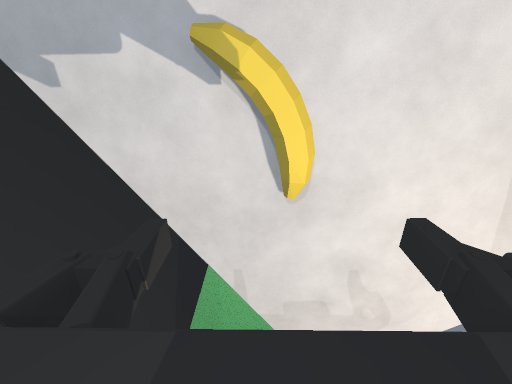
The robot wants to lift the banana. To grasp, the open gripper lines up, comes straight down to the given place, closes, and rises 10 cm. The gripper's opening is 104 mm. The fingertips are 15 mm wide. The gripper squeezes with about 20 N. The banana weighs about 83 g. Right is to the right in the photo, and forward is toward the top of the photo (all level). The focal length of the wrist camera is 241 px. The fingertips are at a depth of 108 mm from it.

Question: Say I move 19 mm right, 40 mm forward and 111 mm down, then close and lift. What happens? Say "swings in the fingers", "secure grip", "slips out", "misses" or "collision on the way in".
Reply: secure grip

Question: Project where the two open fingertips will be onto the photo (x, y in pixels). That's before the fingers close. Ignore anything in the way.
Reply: (234, 112) and (364, 110)

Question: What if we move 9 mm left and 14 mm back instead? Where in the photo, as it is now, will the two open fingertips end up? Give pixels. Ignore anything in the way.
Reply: (154, 256) and (374, 256)

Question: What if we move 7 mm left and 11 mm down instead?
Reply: (163, 219) and (374, 219)

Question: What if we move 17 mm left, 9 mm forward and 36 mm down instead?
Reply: (159, 183) and (341, 182)

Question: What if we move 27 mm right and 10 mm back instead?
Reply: (229, 250) and (455, 251)

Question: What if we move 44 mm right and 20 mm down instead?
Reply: (265, 211) and (467, 211)

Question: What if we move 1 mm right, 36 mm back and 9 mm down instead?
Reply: (187, 277) and (378, 278)

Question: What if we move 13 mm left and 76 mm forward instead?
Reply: (94, 35) and (419, 28)

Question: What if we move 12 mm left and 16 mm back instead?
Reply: (149, 259) and (368, 260)
